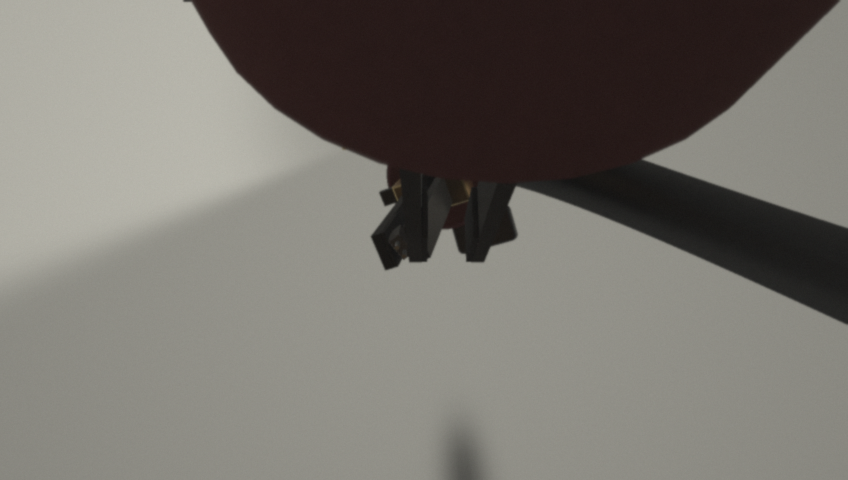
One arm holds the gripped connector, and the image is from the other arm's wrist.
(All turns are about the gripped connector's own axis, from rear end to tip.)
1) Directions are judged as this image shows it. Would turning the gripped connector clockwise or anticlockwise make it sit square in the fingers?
clockwise
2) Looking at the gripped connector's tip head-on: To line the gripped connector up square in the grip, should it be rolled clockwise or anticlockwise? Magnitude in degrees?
18 degrees clockwise
